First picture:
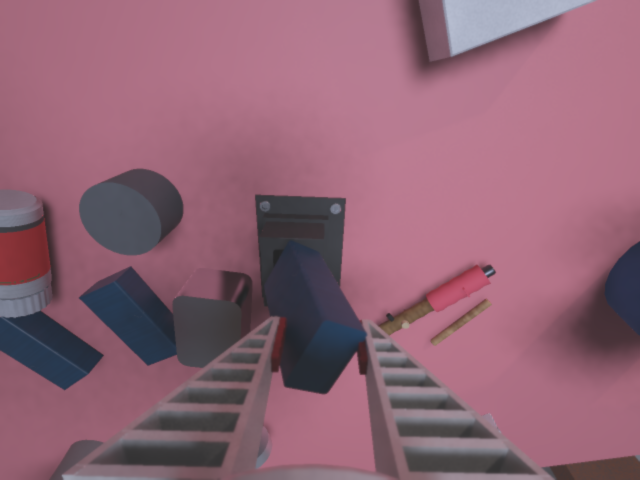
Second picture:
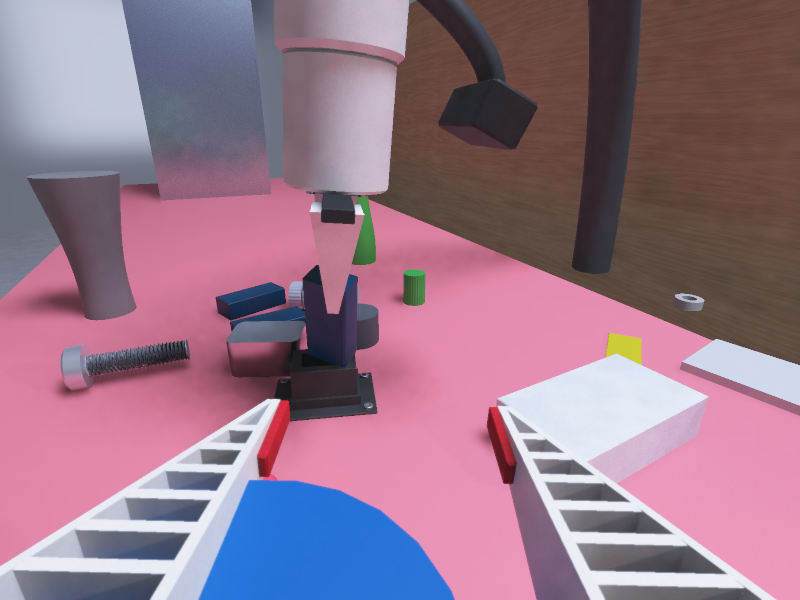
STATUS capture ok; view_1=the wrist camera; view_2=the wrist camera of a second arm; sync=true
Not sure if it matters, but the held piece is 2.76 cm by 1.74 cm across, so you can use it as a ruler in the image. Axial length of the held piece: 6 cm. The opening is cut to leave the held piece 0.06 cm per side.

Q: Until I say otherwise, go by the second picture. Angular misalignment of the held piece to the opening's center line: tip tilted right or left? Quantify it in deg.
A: left, 1°
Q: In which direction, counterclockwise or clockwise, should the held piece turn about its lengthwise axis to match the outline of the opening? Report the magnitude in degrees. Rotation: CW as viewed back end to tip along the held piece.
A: counterclockwise, 29°
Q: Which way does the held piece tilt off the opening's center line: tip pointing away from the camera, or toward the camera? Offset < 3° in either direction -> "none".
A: away
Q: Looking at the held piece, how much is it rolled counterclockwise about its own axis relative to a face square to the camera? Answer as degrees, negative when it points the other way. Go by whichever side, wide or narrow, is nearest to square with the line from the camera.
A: -29
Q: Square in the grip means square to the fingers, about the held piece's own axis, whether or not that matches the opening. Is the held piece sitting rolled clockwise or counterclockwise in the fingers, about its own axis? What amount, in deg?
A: clockwise, 29°
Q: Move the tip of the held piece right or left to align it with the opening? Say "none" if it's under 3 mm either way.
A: left
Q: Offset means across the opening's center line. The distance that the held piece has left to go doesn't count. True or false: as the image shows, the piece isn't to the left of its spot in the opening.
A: True
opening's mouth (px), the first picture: (292, 275)
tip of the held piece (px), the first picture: (291, 269)
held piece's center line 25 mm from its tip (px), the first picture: (302, 299)
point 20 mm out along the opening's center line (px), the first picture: (287, 299)
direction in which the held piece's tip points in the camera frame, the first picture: [-0.28, -0.41, 0.87]
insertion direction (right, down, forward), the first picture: [0.00, -0.45, 0.89]
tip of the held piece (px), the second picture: (332, 352)
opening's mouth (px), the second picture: (323, 358)
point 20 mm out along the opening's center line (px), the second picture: (321, 331)
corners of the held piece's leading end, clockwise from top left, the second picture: (320, 338), (357, 350), (345, 368), (306, 354)
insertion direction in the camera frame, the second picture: [0.00, 0.93, 0.37]
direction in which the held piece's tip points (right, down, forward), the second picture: [-0.08, 0.79, 0.61]
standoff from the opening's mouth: 4.3 mm
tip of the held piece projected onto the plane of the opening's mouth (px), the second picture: (332, 358)
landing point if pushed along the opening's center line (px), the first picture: (292, 265)
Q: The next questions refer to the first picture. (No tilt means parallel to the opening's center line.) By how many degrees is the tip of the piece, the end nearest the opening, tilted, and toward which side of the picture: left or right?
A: 16° to the left
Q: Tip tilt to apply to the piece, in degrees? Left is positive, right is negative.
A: -16°
